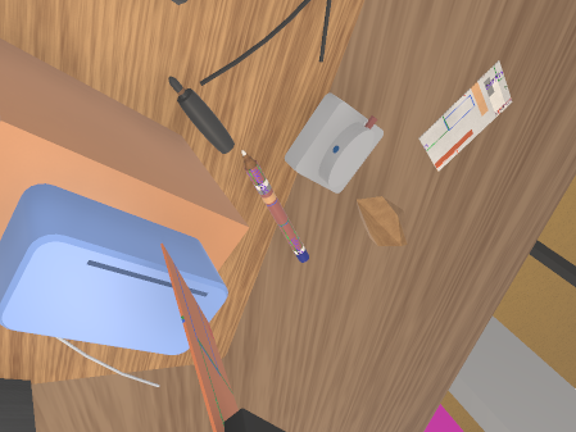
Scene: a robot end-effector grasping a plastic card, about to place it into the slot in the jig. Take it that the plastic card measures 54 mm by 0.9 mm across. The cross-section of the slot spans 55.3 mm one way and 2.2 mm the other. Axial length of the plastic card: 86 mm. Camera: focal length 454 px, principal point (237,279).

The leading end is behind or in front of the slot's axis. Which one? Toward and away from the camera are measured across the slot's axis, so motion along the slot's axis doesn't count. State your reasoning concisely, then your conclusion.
Leading end at (187,287), slot at (153,280)
Gap along the axis ≈ 0.4 mm
Pushed straight in, it lands at (186,286)
Its miss has a component of 19.9 px away from the viewer
Scale that way ≈ 1.76 px/mm
Offset = 19.9 / 1.76 = 11.3 mm
Answer: Behind
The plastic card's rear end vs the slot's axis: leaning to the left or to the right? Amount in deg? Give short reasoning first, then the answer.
Leading end at (187,287)
50 mm back along its center line: (218,385)
If it were straight, that would be at (232,379)
The difference has a component of 15.4 px to the left
At about 2.92 px/mm, that's 15.4 / 2.92 = 5.3 mm
Its rear end leans asin(5.3 / 50) = 6° that way, so its leading end points to the right
Answer: Left, 6 deg
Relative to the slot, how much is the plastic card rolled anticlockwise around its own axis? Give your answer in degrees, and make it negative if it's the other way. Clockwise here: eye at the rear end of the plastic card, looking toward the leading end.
-35
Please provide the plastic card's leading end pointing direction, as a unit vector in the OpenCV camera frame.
[-0.29, -0.66, 0.69]
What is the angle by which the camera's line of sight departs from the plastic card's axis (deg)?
45 deg
